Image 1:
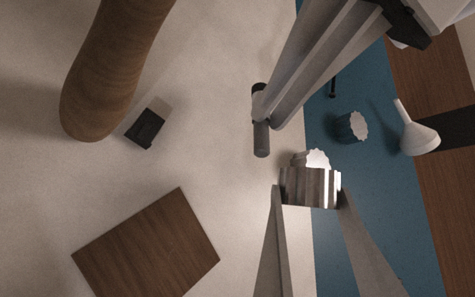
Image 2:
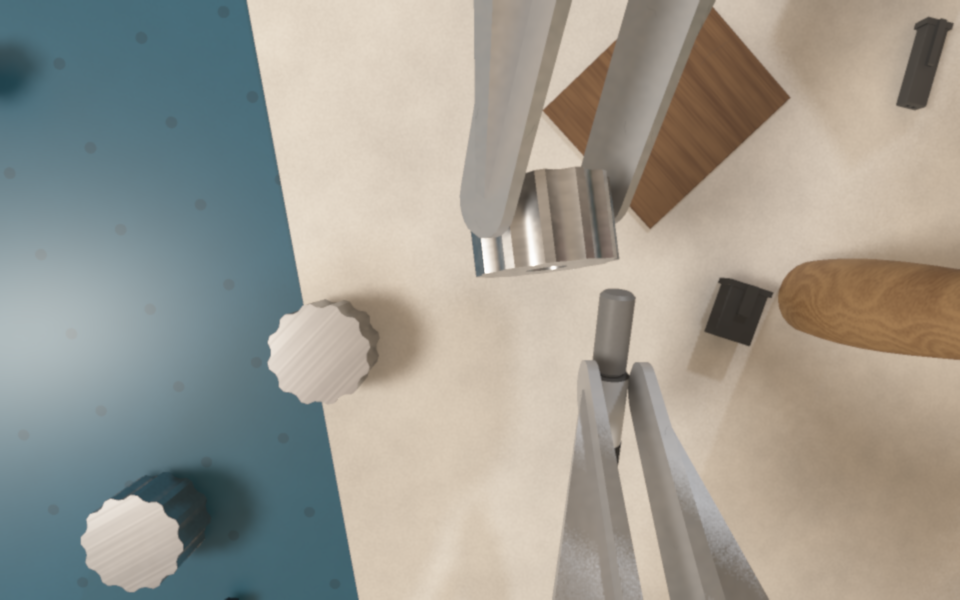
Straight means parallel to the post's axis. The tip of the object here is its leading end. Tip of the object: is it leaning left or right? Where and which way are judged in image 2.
Right.

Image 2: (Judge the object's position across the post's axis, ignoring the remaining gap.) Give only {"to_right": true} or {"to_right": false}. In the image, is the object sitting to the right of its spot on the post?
{"to_right": false}

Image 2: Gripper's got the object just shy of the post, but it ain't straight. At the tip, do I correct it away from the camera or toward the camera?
Away

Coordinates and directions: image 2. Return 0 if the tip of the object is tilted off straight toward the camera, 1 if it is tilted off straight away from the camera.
0

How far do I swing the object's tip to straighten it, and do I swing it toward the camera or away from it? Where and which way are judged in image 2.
17°, away from the camera

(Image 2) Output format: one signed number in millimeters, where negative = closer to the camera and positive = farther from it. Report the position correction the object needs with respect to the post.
17

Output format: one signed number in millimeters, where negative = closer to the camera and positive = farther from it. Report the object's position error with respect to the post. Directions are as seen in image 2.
-17
